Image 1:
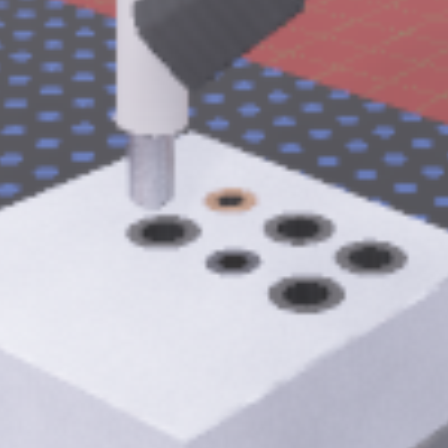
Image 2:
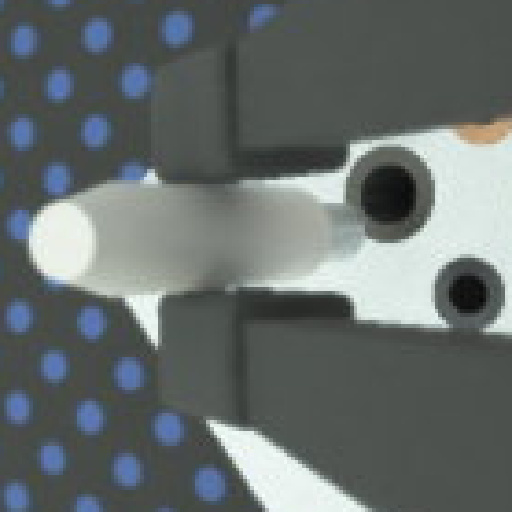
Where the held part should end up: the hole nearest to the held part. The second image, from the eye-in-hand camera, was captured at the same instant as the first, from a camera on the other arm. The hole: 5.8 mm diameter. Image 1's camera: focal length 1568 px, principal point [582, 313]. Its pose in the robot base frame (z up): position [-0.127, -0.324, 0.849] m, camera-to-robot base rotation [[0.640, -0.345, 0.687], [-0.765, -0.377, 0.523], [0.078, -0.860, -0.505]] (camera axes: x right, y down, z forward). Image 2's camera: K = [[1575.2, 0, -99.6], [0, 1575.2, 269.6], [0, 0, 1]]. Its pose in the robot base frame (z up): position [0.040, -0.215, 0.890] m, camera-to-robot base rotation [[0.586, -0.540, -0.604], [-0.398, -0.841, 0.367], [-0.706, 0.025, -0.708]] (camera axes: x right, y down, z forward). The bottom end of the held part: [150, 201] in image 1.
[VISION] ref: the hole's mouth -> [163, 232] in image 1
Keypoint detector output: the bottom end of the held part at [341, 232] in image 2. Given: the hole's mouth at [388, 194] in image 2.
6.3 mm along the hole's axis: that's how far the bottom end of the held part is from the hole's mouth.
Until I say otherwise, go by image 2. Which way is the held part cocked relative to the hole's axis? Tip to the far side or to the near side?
Far side

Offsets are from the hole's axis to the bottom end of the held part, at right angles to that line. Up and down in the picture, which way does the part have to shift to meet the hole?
Up

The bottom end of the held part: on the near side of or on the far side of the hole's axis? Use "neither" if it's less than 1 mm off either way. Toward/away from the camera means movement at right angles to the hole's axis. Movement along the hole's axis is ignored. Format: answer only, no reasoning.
Far side

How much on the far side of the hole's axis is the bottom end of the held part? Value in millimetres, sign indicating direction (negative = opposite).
1
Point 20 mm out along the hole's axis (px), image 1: [154, 87]
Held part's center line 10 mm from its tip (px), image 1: [151, 128]
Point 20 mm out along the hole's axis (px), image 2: [275, 192]
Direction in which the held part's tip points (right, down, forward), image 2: [0.65, -0.03, 0.76]
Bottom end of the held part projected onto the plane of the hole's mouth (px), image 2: [374, 231]
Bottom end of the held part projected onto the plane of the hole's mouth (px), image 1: [153, 245]
